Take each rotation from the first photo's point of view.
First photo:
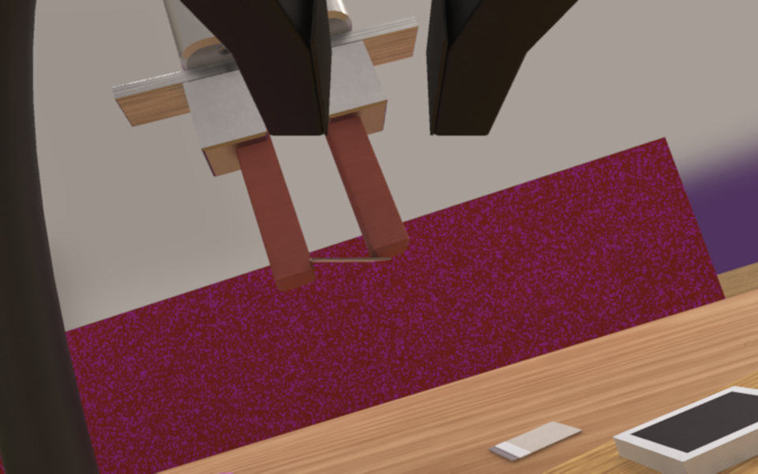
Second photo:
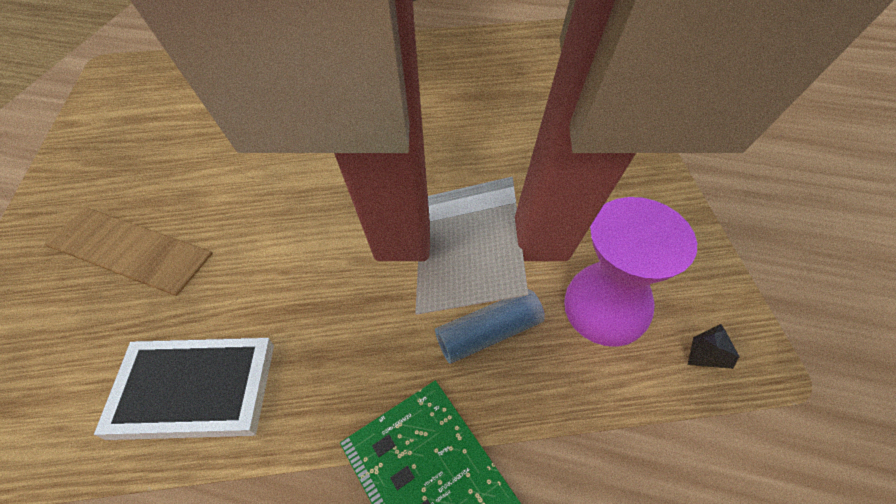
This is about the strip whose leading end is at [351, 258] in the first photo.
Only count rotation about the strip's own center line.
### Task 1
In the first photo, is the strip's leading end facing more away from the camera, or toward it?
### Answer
Toward

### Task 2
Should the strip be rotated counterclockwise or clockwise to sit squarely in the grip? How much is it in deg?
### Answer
17° counterclockwise
